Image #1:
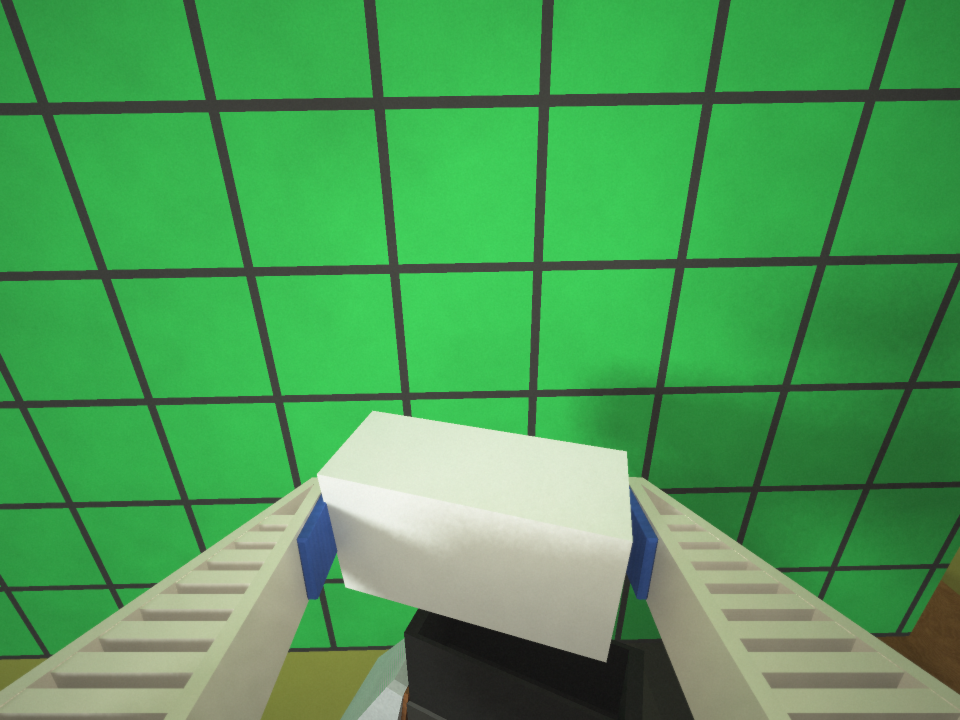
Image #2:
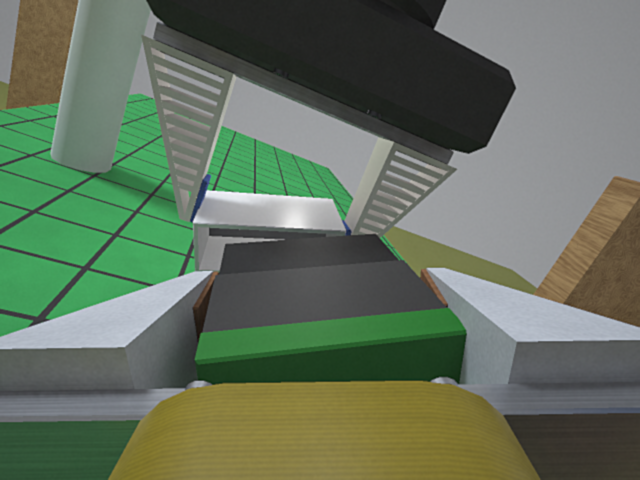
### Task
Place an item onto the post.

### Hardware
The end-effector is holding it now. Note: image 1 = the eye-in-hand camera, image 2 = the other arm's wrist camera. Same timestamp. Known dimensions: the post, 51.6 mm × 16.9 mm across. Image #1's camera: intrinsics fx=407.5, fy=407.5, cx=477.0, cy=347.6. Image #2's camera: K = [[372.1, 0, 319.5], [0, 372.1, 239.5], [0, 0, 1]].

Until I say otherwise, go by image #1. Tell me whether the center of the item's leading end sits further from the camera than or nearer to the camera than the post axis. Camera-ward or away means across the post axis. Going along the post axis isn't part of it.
further
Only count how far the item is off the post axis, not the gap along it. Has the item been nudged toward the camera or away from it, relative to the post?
Away from it
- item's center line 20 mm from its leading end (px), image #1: [477, 513]
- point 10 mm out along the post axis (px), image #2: [300, 250]
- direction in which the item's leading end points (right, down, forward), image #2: [0.13, 0.46, -0.88]
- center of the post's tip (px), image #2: [303, 261]
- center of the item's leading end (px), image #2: [270, 252]
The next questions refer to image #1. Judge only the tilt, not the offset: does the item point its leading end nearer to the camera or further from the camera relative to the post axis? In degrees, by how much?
7° further
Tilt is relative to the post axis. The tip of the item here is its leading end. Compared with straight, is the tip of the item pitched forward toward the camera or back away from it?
The tip is pitched back away from the camera.
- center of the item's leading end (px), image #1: [478, 575]
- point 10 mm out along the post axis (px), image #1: [522, 609]
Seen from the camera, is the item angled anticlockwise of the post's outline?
Yes
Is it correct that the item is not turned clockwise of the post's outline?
Yes
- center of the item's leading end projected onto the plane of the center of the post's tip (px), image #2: [271, 267]
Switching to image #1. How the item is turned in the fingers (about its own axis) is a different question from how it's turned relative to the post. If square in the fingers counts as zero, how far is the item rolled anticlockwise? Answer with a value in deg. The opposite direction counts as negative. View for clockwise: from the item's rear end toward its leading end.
-16
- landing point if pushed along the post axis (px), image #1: [478, 618]
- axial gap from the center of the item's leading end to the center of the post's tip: 13.6 mm
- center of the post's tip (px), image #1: [521, 641]
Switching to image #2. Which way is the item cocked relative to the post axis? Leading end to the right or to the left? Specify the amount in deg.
3° left
